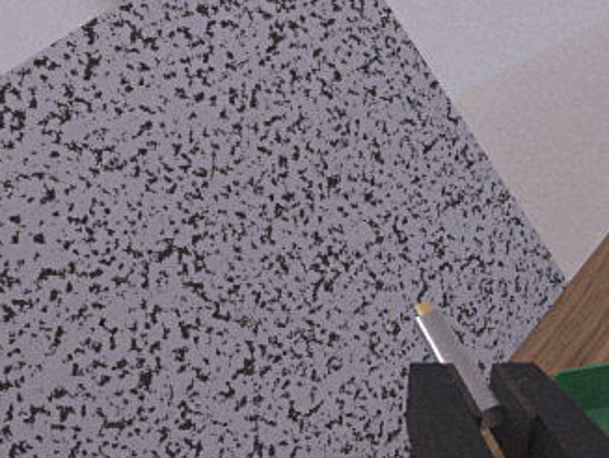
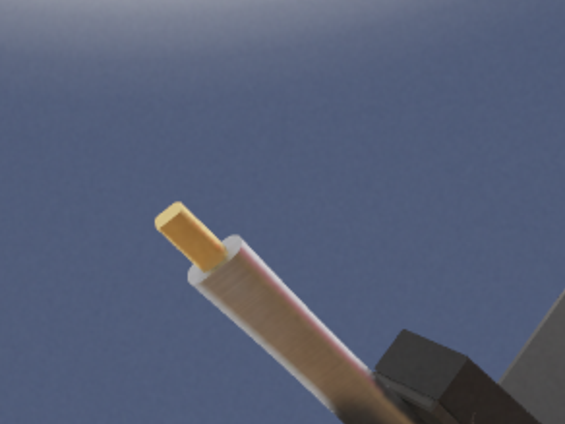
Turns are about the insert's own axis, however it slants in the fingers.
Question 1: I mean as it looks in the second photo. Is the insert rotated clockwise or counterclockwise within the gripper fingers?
Clockwise
